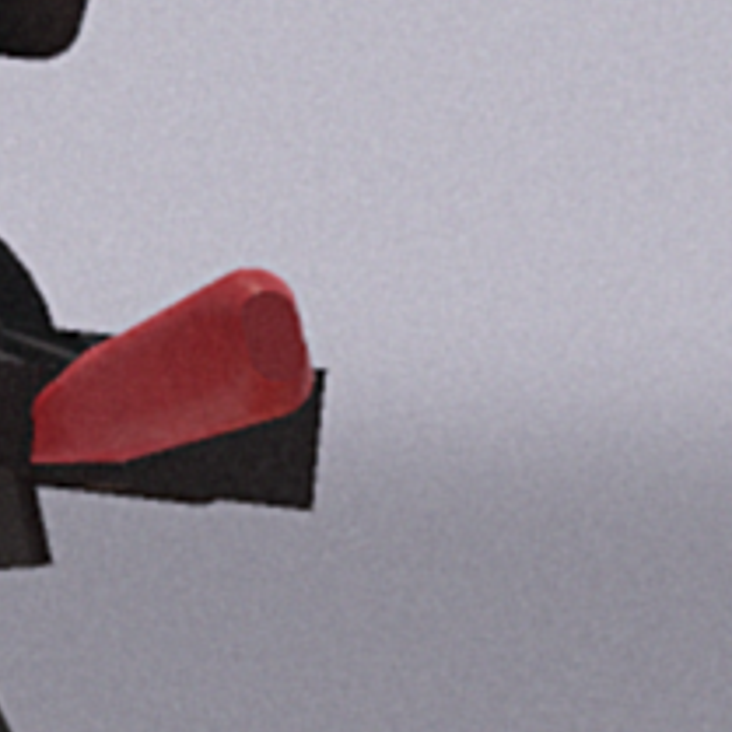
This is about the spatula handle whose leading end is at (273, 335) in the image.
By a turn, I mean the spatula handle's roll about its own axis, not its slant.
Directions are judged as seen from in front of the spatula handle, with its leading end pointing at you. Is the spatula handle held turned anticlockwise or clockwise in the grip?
Anticlockwise
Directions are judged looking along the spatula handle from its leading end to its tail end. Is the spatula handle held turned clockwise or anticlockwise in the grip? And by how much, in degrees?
17° anticlockwise
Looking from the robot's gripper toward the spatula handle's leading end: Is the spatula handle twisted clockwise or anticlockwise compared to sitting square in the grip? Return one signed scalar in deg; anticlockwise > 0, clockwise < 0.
-17
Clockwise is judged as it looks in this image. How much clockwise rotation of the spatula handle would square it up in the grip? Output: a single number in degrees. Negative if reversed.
17
